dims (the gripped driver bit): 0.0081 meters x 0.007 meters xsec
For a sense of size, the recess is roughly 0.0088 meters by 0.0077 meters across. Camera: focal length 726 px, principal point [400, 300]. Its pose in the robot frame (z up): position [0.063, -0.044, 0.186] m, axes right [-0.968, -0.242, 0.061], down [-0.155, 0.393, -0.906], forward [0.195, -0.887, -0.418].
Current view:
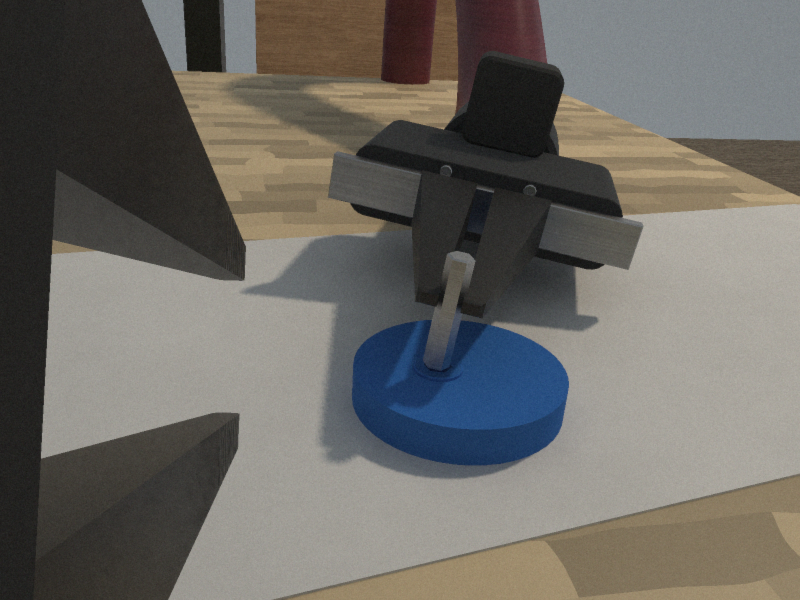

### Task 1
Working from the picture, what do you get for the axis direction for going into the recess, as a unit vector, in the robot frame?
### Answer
[0.00, 0.00, -1.00]

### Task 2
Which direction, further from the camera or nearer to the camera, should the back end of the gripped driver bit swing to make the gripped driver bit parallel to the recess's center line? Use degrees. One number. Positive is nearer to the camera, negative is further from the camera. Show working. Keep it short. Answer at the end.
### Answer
Bottom at [435, 364]
30 mm back along its center line: [457, 273]
If it were straight, that would be at [444, 272]
The difference has a component of 0.0 px further from the camera
At about 1.35 px/mm, that's 0.0 / 1.35 = 0.0 mm
Its back end leans asin(0.0 / 30) = 0° that way
Answer: 0

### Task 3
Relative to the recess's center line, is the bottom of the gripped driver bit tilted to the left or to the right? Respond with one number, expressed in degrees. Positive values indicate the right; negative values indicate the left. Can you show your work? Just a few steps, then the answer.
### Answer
Bottom at [435, 364]
30 mm back along its center line: [457, 273]
If it were straight, that would be at [444, 272]
The difference has a component of 13.0 px to the right
At about 3.57 px/mm, that's 13.0 / 3.57 = 3.6 mm
Its back end leans asin(3.6 / 30) = 7° that way, so its bottom points to the left
Answer: -7

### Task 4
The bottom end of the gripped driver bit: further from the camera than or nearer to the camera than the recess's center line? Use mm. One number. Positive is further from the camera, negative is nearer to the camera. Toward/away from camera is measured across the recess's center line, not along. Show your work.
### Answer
Bottom at [435, 364], recess at [438, 365]
Gap along the axis ≈ 2.0 mm
Pushed straight in, it lands at [435, 370]
Its miss has a component of 5.3 px nearer to the camera
Scale that way ≈ 1.65 px/mm
Offset = 5.3 / 1.65 = 3.2 mm
Answer: -3.2

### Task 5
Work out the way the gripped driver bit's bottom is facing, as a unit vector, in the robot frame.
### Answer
[0.12, 0.02, -0.99]
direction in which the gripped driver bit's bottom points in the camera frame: [-0.18, 0.89, 0.42]
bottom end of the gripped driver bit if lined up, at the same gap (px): [438, 359]
